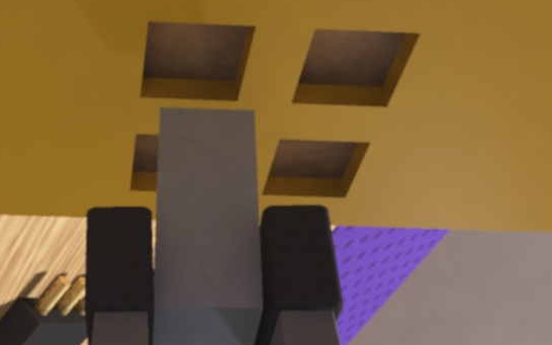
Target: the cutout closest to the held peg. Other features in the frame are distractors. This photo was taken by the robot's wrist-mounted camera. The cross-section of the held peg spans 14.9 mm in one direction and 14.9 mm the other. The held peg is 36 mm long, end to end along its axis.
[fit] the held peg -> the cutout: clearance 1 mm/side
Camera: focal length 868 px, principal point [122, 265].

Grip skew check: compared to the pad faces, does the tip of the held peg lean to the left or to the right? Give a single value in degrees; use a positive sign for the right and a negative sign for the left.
3

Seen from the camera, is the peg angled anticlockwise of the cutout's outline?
Yes

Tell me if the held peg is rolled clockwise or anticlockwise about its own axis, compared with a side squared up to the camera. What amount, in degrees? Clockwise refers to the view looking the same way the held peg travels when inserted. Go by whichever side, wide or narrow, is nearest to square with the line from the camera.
Clockwise, 4°

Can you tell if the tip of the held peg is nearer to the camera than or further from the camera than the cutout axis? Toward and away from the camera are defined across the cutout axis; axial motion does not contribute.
Further

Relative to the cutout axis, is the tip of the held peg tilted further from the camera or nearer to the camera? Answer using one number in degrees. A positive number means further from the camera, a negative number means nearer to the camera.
0

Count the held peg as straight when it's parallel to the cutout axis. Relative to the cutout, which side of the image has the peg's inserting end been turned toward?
Right

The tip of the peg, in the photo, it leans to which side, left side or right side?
right
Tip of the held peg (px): [203, 139]
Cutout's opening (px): [195, 63]
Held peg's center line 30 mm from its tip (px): [203, 296]
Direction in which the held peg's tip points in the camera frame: [0.05, -0.84, 0.54]
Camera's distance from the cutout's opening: 14.8 cm
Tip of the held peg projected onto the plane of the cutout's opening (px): [200, 92]
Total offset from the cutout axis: 7.0 mm
